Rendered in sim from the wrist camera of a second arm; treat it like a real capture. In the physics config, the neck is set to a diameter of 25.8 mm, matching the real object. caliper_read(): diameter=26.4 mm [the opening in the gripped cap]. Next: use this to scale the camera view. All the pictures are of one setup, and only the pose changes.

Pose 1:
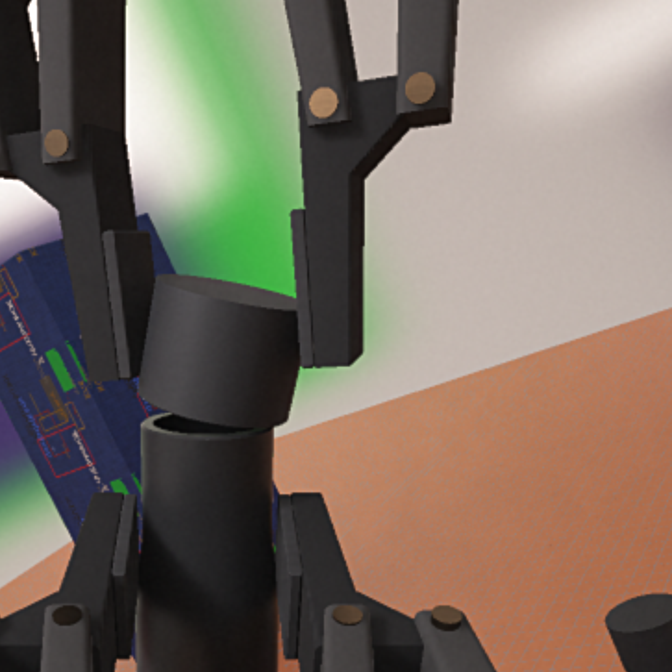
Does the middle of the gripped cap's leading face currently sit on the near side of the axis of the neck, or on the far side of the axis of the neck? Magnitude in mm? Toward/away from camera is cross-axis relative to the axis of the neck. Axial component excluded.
far side, 2.9 mm
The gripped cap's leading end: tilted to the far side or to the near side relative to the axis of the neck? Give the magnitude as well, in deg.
far side, 4 degrees
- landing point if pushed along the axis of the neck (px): (212, 419)
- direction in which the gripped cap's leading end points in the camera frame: [-0.18, 0.93, 0.32]

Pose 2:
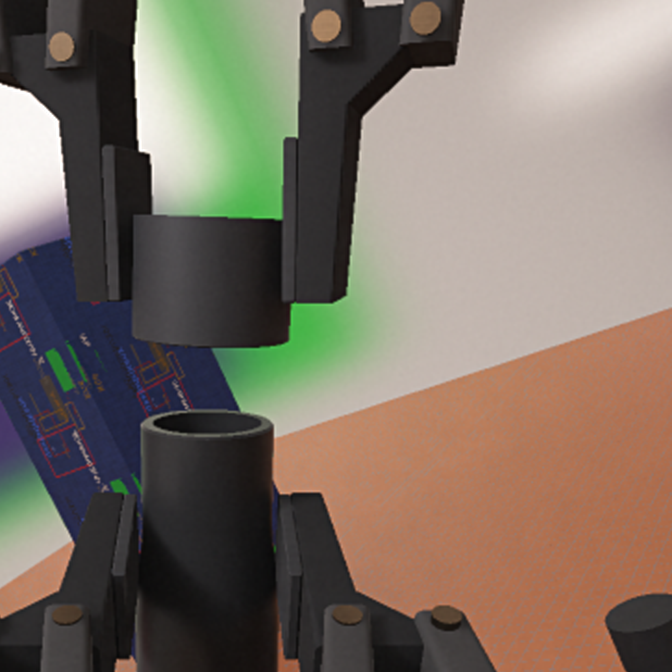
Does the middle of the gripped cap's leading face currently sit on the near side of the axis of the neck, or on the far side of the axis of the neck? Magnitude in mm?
far side, 2.3 mm
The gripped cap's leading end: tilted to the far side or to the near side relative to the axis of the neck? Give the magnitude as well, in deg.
0 degrees
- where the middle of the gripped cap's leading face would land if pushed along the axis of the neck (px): (210, 419)
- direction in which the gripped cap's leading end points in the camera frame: [-0.03, 0.96, 0.27]

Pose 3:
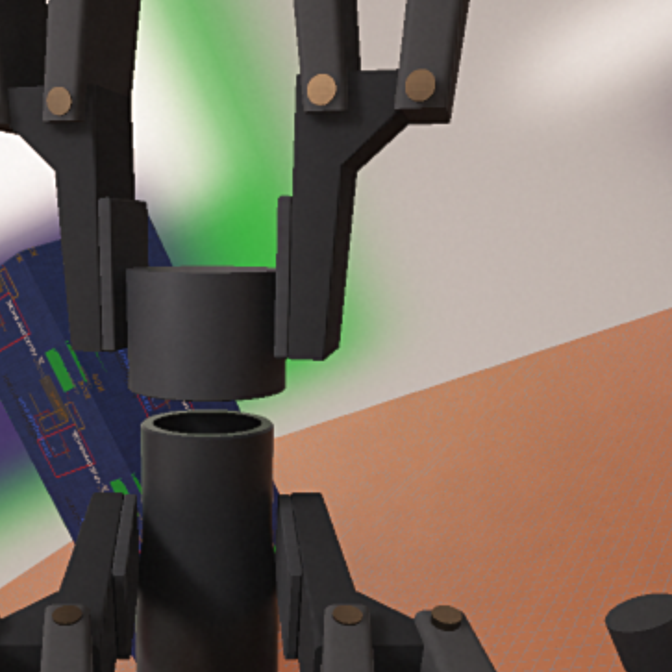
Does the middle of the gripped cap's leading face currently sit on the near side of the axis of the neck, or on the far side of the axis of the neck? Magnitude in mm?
0.0 mm
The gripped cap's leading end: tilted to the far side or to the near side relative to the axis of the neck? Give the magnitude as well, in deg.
0 degrees
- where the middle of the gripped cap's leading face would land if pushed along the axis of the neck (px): (207, 422)
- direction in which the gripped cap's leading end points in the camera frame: [0.00, 0.96, 0.26]
